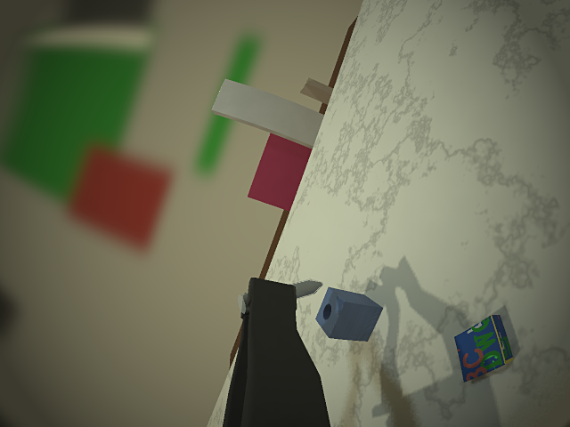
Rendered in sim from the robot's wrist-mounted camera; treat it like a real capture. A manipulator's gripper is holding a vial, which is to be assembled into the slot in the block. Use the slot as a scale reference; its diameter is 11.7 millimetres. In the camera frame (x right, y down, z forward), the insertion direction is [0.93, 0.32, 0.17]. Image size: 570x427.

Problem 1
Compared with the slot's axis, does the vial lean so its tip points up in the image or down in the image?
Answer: Up

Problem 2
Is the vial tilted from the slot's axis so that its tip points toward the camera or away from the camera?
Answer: Away

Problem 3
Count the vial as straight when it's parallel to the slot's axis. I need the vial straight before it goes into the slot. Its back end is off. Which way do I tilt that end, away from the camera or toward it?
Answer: Away from the camera.
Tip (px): (322, 283)
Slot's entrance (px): (326, 311)
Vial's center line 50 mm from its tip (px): (255, 301)
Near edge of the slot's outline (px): (330, 312)
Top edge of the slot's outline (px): (328, 303)
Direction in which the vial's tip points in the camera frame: [0.85, -0.03, 0.53]
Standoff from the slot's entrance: 11.4 mm
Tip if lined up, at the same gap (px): (312, 309)
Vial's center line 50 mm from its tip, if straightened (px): (250, 264)
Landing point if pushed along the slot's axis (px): (336, 286)
